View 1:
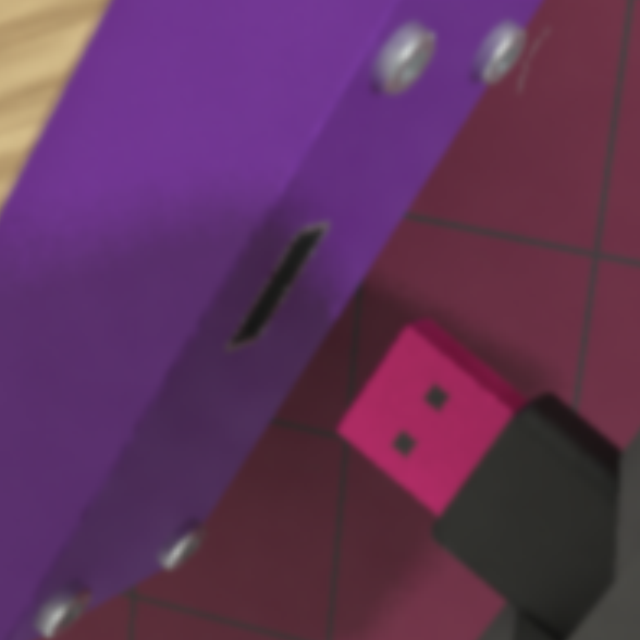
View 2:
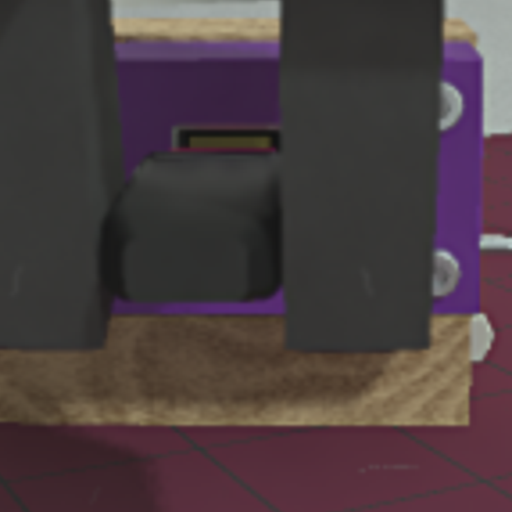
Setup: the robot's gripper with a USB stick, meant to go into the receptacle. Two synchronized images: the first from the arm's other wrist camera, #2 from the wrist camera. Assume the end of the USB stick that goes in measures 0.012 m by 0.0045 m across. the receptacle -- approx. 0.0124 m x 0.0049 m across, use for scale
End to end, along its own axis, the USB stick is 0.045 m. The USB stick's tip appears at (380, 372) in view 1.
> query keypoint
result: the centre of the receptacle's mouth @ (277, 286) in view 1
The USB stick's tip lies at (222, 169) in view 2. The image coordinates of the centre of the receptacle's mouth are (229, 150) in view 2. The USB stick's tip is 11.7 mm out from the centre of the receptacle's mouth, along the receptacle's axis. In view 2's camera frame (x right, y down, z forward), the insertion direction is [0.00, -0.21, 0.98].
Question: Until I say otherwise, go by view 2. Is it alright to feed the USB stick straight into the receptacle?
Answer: Yes. It's lined up and straight, so guide it straight in.
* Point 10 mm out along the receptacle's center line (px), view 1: (365, 360)
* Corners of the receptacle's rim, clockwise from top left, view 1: (298, 233), (326, 226), (257, 336), (228, 346)
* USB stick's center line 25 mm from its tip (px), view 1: (603, 558)
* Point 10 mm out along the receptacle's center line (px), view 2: (223, 166)
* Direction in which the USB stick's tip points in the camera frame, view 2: [0.00, -0.21, 0.98]
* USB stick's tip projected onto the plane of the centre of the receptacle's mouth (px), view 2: (229, 150)
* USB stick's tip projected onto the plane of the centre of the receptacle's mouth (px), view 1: (277, 286)
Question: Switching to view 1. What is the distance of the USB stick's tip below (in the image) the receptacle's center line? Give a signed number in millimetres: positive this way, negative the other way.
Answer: 0
